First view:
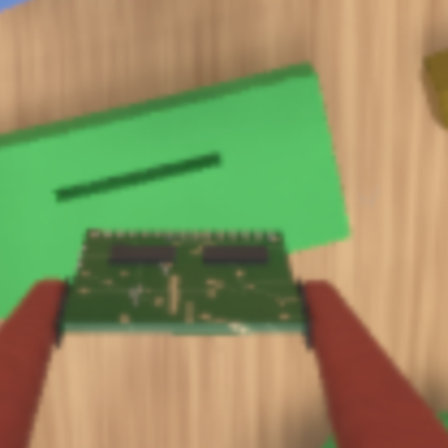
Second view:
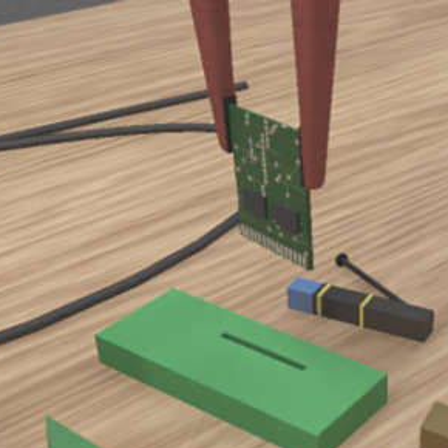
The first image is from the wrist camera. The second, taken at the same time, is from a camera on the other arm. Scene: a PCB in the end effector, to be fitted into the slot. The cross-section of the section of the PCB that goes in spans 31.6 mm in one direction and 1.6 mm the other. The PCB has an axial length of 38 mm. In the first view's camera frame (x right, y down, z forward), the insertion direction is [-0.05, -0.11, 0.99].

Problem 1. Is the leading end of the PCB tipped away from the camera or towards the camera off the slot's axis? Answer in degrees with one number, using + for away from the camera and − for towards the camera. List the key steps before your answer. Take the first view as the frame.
If it were straight, the PCB would be seen about 21° from end-on
It's seen about 19° from end-on
Its back end leans 21 - 19 = 2° towards the camera, so its leading end points away from the camera
Final answer: 2
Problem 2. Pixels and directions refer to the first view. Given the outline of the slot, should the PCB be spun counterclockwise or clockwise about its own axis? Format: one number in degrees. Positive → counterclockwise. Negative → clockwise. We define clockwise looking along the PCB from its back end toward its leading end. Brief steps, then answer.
Across its leading end, its midline runs from (86,233) to (281,234)
Matched to the slot, that would run from (89,254) to (279,212)
So it's rolled about 14° clockwise
Final answer: 14
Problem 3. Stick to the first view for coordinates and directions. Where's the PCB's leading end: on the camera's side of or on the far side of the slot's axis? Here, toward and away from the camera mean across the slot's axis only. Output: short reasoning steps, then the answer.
The first view: leading end at (184,234), slot at (137,178)
The second view: leading end at (276,252), slot at (262,350)
Let g be the gap along the axis, d the offset away from the first view's camera, and s the offset to the right in the first view
s ≈ 7.3 mm
In the first view it looks 9.4 mm out along the axis: 0.31 g + 0.95 d - 0.05 s = 9.4
In the second view it looks 27.1 mm out along the axis: 0.82 g - 0.36 d - 0.44 s = 27.1
Solving: g = 36.3 mm, d = -1.6 mm
Final answer: Camera's side
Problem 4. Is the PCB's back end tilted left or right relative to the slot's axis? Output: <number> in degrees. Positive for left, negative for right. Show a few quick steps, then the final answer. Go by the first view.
Leading end at (184,234)
30 mm back along its center line: (183,306)
If it were straight, that would be at (194,311)
The difference has a component of 10.7 px left
At about 7.32 px/mm, that's 10.7 / 7.32 = 1.5 mm
Its back end leans asin(1.5 / 30) = 3° that way, so its leading end points right
Final answer: 3
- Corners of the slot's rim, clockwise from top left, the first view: (53,190), (218,152), (221,164), (57,202)
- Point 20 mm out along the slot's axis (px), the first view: (138,213)
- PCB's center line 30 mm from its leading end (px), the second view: (268,148)
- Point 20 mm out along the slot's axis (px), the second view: (258,294)
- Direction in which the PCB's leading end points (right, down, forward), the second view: [-0.01, 0.84, 0.54]
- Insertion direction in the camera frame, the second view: [-0.02, 0.81, 0.59]
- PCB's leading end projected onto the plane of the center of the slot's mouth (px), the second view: (282,357)
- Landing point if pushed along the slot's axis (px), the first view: (174,167)
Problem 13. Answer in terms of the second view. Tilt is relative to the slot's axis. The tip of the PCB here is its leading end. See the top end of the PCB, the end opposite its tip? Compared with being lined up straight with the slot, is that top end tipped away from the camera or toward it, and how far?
Away from the camera, 3 degrees.
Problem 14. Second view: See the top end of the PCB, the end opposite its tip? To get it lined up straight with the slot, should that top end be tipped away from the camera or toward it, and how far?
Toward the camera, 3 degrees.
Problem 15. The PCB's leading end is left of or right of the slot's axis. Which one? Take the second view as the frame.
Right
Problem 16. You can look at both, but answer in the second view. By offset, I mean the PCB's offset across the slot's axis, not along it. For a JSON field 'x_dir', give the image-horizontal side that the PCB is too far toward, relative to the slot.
right
